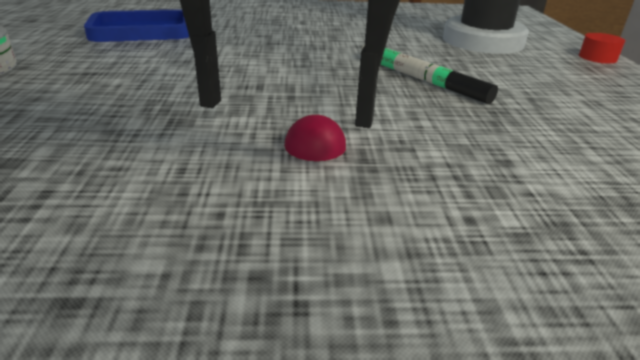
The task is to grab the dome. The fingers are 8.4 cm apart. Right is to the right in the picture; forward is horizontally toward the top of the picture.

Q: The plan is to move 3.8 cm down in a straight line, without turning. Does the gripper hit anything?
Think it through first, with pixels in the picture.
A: Path of the gripper's tip: (285, 113) to (285, 168)
Height above the table: 3.1 cm to -0.7 cm
After 3.1 cm, a finger hits the table at (213, 143).
Answer: Yes.
